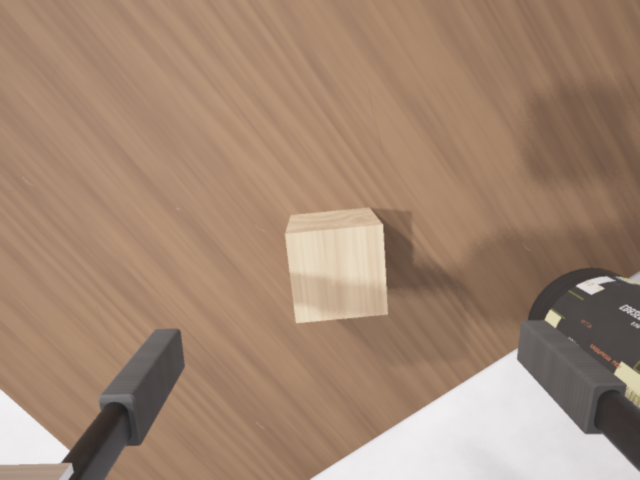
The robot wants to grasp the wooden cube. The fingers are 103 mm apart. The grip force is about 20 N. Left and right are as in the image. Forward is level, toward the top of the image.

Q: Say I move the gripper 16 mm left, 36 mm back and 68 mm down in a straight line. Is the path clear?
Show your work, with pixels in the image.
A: Path of the gripper's tip: (351, 344) to (304, 340)
Height above the table: 106 mm to 39 mm
Nothing is in the way.
Answer: Yes.
